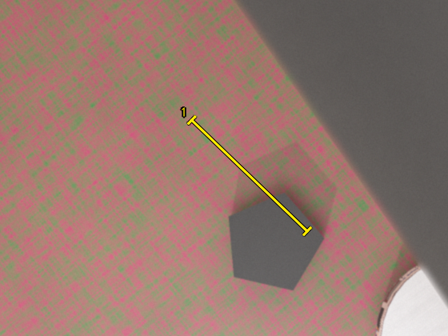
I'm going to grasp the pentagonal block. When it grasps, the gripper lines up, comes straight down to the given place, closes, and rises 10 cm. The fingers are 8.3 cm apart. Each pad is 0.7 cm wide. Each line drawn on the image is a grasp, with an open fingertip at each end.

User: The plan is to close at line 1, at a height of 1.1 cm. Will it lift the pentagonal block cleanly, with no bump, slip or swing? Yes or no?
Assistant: No
